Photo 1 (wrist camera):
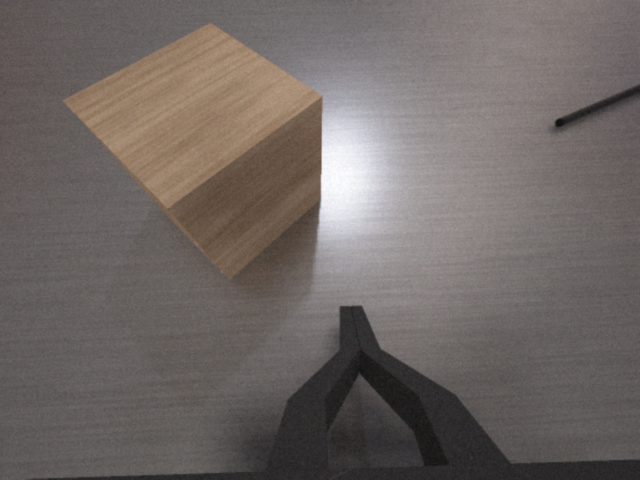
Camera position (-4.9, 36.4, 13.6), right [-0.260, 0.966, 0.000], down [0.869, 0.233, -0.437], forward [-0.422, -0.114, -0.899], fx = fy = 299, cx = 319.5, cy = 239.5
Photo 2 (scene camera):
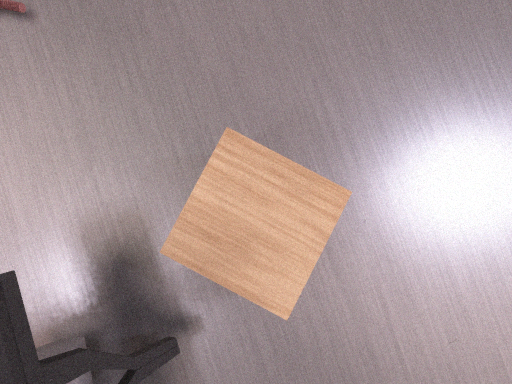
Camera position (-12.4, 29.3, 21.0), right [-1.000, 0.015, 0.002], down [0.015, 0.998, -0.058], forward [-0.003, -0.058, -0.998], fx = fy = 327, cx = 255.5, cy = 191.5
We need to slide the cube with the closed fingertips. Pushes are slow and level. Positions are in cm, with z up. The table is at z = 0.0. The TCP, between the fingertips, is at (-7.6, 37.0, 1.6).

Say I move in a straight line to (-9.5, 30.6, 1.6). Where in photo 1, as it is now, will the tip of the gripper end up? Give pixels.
(222, 237)

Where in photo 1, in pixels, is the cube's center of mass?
(220, 160)

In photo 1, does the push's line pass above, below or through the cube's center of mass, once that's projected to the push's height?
Below it

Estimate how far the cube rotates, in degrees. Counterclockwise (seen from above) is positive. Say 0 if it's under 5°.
-15

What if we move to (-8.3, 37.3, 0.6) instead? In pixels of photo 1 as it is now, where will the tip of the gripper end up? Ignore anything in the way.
(360, 308)

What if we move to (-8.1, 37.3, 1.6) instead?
(360, 306)

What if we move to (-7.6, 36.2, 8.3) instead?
(344, 236)
